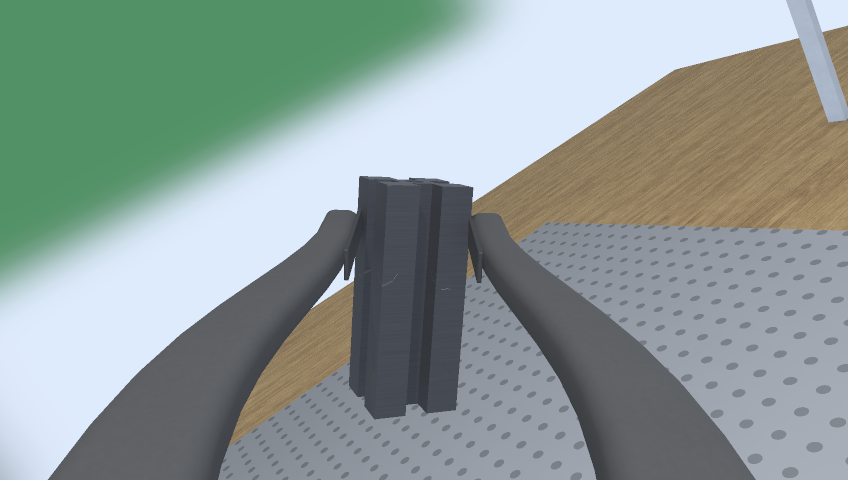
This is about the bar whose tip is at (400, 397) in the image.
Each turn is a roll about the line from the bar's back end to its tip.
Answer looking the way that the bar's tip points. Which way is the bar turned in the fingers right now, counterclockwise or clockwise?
Counterclockwise
